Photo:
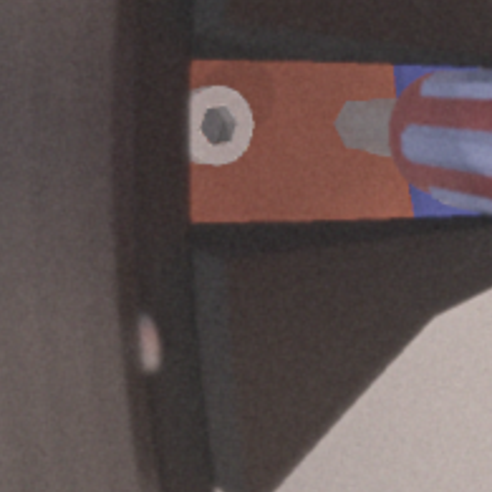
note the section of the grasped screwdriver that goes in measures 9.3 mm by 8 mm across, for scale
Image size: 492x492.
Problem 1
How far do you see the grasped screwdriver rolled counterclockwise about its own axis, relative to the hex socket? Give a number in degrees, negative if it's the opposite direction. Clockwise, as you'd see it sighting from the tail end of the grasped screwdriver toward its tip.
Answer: -9.4

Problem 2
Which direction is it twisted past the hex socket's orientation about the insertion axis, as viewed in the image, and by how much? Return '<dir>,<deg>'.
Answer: clockwise,9.4

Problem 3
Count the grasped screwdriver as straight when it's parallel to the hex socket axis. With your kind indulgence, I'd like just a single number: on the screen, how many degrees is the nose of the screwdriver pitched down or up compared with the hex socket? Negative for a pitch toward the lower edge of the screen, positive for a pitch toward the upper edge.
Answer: +2.8°

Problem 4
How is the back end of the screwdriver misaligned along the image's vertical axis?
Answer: Tilted down
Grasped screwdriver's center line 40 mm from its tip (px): (459, 134)
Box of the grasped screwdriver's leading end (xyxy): [337, 103, 376, 143]
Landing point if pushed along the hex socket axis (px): (219, 128)
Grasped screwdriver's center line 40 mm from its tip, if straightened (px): (482, 119)
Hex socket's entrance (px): (218, 125)

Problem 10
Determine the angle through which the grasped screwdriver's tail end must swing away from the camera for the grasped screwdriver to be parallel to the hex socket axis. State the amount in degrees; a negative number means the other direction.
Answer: 5.6

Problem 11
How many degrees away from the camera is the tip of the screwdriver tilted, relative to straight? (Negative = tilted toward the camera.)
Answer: 5.6°
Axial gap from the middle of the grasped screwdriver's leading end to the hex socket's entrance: 78 mm
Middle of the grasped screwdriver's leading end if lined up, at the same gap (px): (356, 118)
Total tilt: 6.3°
